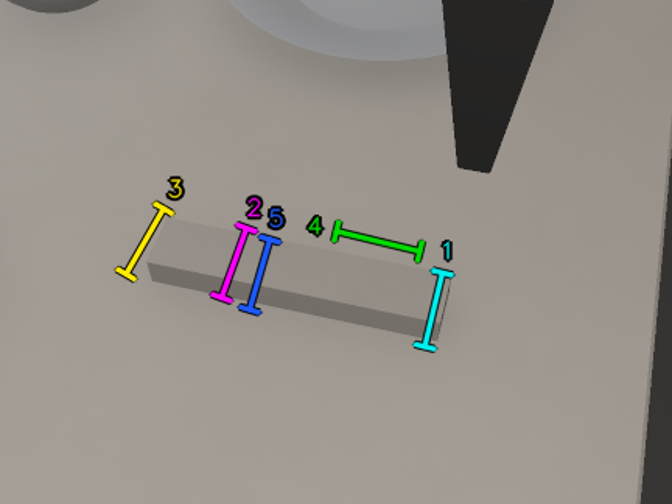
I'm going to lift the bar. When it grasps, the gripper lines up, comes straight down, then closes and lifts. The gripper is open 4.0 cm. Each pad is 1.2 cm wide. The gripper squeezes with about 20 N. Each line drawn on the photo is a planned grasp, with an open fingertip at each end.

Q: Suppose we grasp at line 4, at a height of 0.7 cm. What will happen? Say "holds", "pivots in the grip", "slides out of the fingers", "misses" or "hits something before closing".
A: misses
